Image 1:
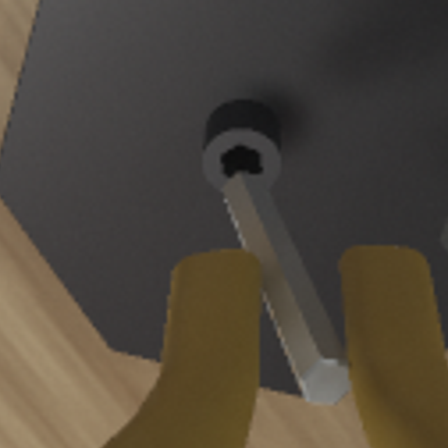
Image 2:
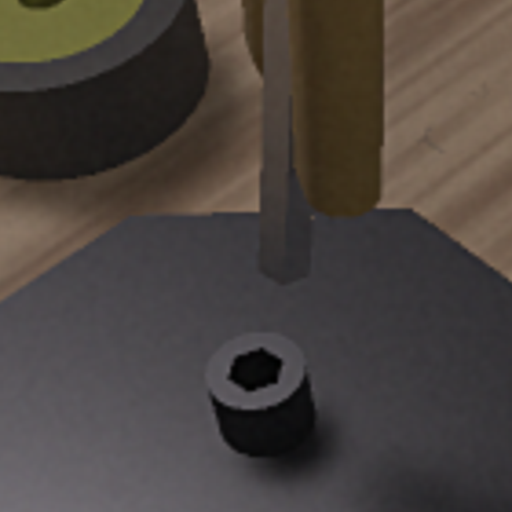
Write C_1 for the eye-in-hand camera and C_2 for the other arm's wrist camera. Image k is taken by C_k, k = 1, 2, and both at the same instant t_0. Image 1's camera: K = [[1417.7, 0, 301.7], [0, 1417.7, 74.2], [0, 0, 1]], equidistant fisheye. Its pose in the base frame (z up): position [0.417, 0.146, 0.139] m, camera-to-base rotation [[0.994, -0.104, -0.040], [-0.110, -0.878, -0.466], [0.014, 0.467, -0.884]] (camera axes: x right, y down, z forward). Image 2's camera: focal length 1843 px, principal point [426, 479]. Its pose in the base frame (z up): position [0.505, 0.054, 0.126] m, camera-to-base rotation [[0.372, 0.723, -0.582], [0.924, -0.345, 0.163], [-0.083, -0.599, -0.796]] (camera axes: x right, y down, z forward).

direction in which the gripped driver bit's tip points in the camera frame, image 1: [-0.22, -0.34, 0.91]
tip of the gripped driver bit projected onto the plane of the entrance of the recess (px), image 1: [246, 129]
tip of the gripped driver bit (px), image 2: [284, 263]
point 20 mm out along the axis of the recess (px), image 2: [213, 197]
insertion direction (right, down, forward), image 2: [0.08, 0.60, 0.80]
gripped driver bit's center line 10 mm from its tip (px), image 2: [288, 186]
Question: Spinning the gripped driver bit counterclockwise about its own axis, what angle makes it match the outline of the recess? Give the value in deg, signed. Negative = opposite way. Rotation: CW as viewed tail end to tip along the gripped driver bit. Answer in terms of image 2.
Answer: -8
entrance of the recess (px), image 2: [255, 370]
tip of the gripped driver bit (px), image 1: [244, 190]
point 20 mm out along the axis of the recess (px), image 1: [236, 273]
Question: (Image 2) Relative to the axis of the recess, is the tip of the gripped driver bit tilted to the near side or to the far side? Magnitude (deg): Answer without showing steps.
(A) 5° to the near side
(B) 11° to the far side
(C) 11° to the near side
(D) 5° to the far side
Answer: B
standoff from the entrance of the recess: 12 mm
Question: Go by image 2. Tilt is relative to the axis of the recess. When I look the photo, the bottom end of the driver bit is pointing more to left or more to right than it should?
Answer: left
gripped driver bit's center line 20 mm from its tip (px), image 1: [286, 288]
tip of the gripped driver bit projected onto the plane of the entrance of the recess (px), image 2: [305, 362]
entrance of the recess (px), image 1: [241, 163]
